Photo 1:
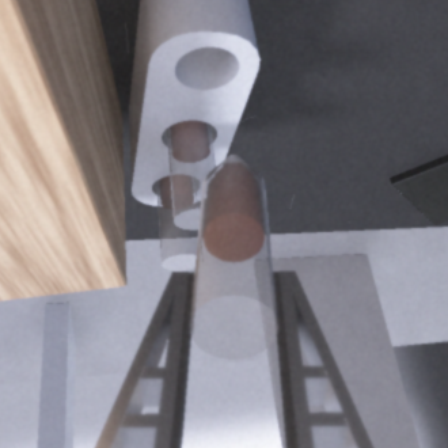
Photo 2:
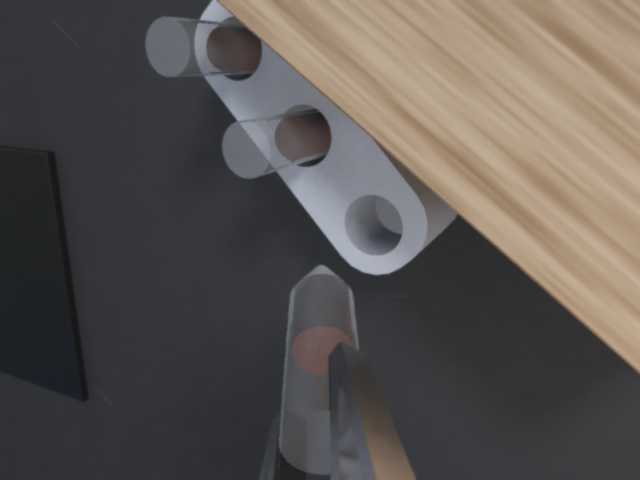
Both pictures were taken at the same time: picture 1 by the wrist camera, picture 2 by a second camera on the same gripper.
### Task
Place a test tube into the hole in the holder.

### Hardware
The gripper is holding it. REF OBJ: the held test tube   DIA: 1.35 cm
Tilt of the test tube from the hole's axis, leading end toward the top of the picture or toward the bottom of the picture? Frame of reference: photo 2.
Up
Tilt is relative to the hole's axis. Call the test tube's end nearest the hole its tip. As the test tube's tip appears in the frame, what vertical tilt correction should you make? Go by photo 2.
Tip tilted down
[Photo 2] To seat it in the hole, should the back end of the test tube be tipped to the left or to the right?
left
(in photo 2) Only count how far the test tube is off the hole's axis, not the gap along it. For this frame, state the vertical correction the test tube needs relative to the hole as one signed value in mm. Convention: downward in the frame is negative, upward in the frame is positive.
+3.4 mm
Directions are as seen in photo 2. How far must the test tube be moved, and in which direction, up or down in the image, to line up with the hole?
3.4 mm up
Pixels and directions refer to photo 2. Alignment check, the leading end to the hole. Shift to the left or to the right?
Right
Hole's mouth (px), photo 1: (207, 69)
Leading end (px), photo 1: (233, 160)
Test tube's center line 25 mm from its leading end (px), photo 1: (233, 226)
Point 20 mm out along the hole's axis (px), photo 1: (215, 132)
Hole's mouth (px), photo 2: (372, 225)
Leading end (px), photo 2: (321, 271)
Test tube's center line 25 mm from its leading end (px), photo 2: (322, 339)
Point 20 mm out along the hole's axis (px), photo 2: (341, 246)
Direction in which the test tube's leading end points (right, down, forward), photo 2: [-0.01, -0.47, 0.88]
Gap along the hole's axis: 29.4 mm
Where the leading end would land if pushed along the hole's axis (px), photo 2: (370, 237)
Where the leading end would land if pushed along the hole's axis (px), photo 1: (219, 64)
